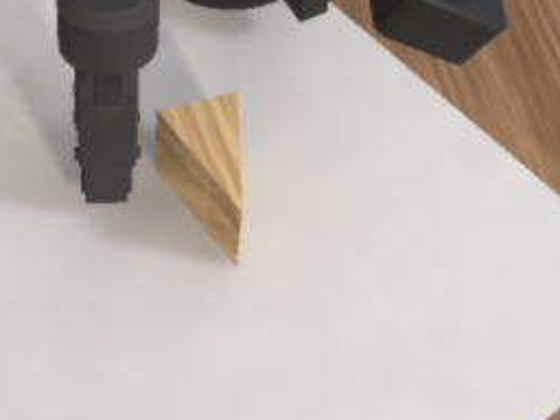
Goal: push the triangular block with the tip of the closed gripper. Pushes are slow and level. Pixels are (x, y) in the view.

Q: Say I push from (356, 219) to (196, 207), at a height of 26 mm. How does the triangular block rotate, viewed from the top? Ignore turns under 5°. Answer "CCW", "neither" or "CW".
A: CW
